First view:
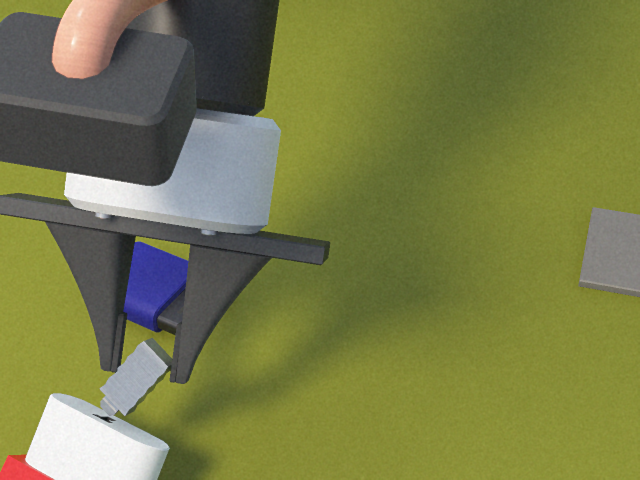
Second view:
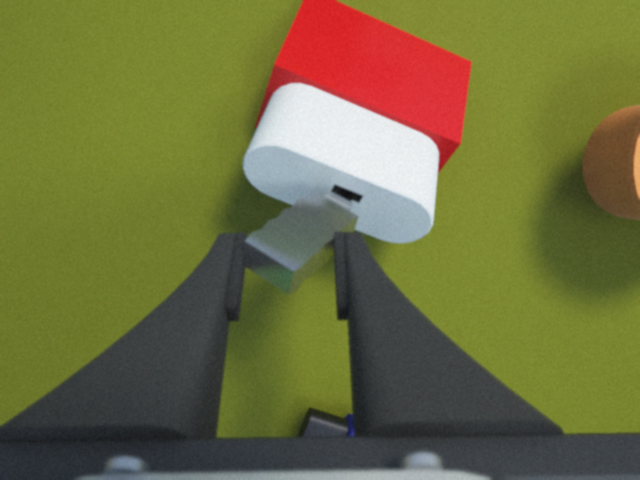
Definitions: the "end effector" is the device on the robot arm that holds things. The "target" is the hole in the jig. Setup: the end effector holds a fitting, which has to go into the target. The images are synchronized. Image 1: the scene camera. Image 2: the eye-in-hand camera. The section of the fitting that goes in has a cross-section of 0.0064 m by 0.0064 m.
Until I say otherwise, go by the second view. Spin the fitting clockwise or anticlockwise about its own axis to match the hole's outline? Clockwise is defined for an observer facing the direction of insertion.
clockwise
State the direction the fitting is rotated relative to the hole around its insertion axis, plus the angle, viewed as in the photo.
counterclockwise, 12°
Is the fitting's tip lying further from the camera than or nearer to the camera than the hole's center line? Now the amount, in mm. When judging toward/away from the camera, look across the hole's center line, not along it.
nearer, 1.3 mm
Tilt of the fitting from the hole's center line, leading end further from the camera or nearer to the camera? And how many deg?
further, 12°
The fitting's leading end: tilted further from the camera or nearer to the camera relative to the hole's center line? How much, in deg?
further, 12°
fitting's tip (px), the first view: (107, 410)
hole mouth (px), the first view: (106, 418)
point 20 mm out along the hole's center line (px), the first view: (128, 363)
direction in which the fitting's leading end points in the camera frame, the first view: [-0.65, 0.71, 0.27]
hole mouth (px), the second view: (343, 199)
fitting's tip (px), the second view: (342, 205)
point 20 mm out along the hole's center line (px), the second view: (327, 266)
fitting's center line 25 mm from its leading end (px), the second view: (277, 259)
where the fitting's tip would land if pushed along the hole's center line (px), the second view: (345, 196)
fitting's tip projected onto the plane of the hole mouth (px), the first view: (104, 418)
